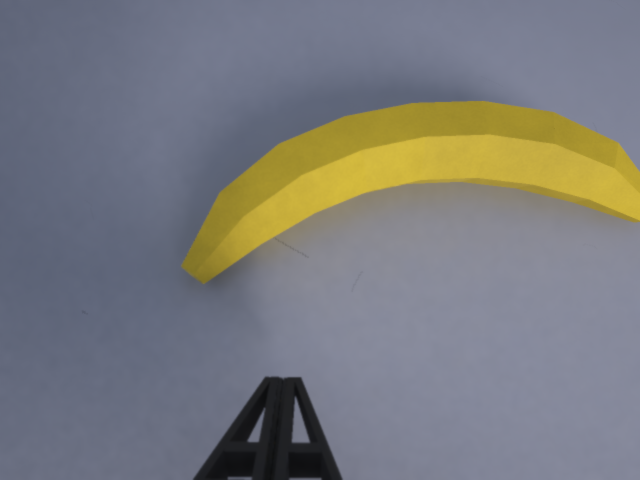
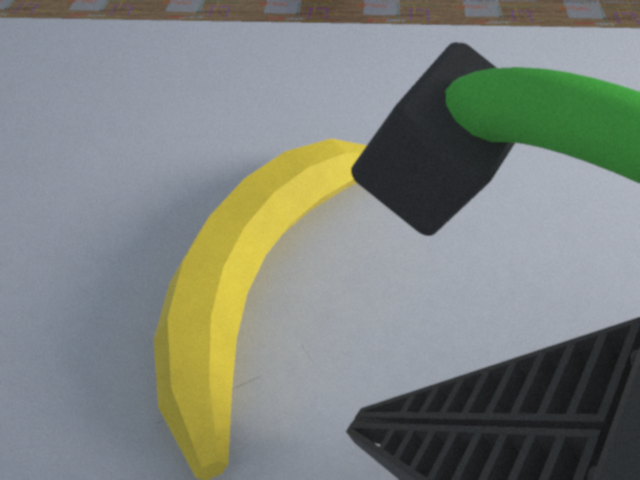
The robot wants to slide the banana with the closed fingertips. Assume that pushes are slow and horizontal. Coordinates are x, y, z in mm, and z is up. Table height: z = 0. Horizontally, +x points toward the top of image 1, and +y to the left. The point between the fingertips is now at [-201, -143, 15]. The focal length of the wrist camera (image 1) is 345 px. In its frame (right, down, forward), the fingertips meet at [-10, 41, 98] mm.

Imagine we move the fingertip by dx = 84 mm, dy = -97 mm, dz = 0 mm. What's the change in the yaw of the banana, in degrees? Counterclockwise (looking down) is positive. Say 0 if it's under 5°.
10

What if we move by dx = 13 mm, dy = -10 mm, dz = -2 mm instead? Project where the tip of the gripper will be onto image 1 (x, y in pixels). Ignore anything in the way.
[317, 337]
